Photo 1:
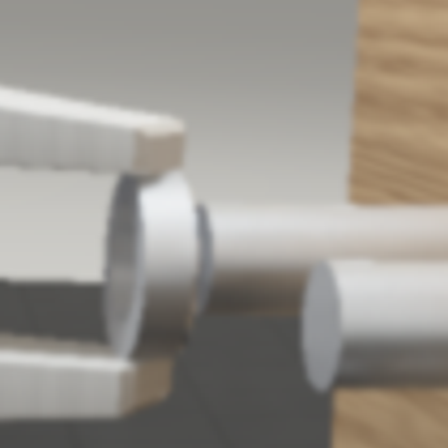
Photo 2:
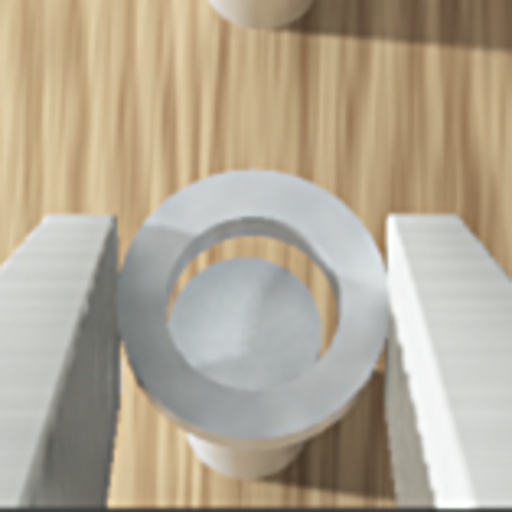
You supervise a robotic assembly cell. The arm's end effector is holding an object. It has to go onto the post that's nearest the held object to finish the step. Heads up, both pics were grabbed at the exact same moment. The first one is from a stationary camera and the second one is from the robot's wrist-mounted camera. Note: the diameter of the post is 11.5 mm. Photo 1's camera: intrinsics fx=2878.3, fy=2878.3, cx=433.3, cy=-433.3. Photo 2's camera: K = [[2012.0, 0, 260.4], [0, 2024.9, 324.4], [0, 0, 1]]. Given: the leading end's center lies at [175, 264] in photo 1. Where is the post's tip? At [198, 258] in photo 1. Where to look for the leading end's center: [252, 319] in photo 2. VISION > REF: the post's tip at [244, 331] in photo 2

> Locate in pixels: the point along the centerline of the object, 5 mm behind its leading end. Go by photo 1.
[128, 264]
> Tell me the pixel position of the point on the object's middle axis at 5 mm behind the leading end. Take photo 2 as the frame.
[253, 304]
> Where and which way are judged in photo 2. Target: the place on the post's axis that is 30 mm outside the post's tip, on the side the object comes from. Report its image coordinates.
[240, 218]
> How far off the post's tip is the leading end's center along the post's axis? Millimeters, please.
2.6 mm
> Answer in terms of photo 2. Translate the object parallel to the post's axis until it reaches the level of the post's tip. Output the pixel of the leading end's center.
[252, 327]
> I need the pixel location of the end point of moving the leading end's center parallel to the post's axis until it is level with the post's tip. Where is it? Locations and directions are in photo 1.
[198, 264]
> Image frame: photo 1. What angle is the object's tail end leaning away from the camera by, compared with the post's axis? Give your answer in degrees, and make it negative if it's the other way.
+1
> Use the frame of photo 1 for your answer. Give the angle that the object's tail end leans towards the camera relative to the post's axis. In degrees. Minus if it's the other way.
-1
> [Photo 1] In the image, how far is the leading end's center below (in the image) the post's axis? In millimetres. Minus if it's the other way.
+0.6
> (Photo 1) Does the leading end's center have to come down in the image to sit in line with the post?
no
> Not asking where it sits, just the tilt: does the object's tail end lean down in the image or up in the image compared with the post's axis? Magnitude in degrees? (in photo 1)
0°
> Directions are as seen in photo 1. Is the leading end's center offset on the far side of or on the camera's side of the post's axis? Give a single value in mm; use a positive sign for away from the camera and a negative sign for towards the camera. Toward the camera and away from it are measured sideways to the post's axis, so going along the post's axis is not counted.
-0.3
